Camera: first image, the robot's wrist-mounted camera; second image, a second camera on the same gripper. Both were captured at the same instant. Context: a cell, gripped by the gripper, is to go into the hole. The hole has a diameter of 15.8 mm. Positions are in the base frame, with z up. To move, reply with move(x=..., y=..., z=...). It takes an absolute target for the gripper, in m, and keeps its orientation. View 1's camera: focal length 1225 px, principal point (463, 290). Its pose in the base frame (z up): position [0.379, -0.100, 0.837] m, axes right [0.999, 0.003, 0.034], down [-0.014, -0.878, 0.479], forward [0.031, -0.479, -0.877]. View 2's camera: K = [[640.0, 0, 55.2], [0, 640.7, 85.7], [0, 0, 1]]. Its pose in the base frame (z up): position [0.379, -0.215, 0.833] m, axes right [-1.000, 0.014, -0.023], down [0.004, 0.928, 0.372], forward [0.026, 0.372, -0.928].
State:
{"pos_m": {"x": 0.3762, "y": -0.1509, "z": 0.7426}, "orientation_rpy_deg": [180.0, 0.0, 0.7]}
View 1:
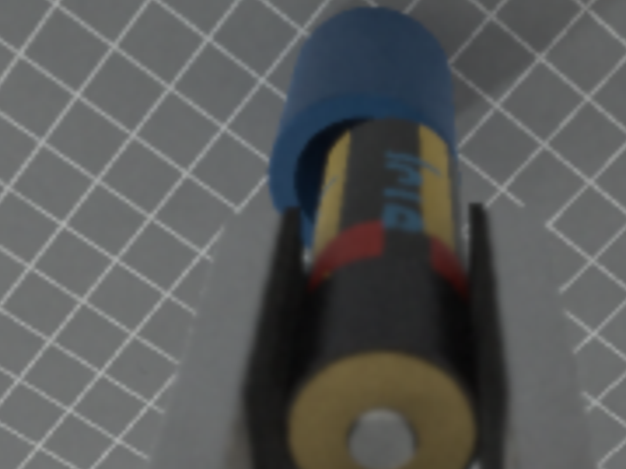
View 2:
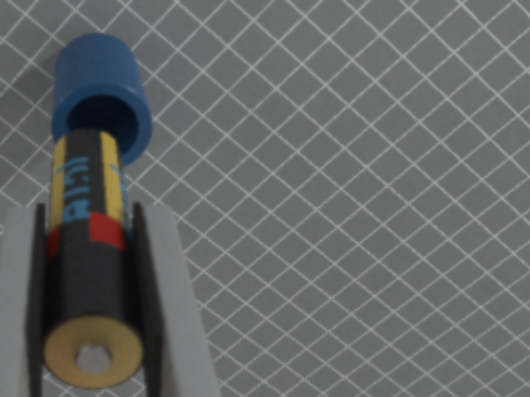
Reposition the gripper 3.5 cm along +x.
move(x=0.4112, y=-0.1509, z=0.7426)
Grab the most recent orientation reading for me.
[180.0, 0.0, 0.7]
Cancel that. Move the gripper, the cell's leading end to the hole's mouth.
move(x=0.3729, y=-0.1542, z=0.7355)
